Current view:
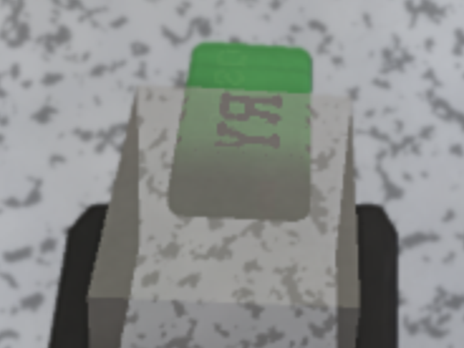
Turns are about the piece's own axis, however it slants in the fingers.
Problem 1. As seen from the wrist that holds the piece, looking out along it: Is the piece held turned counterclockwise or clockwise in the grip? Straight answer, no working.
clockwise

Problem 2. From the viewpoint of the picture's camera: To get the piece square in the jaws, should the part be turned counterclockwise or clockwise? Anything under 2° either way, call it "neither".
counterclockwise

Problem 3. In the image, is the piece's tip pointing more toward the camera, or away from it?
away
